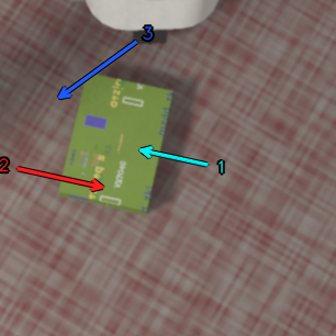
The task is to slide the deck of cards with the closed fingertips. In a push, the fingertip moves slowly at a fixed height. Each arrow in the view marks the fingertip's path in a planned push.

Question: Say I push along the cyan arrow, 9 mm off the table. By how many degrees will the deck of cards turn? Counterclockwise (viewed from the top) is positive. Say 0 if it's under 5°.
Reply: 0
